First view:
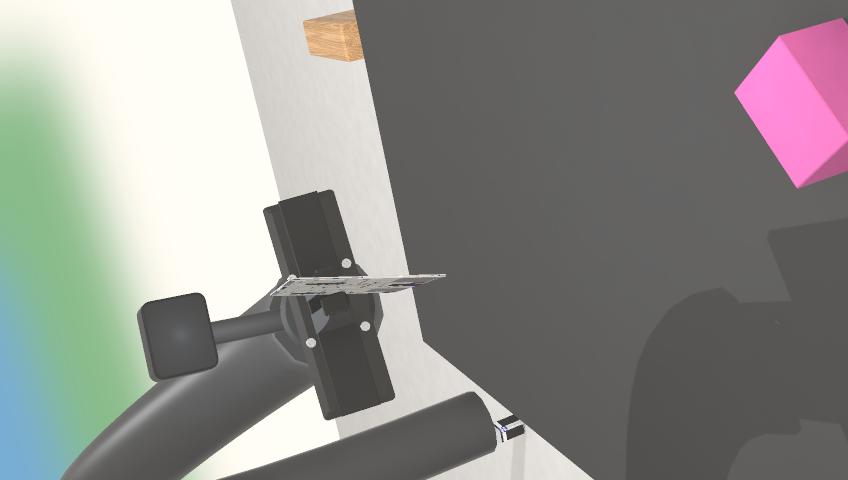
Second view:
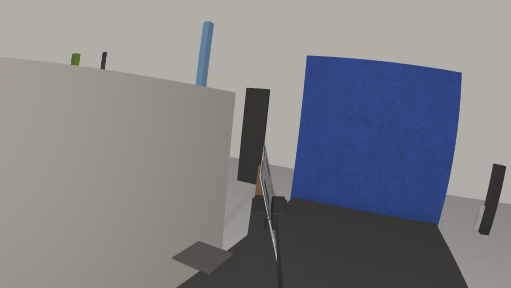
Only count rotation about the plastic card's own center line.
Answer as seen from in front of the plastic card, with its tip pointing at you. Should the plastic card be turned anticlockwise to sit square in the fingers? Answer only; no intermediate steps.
Yes
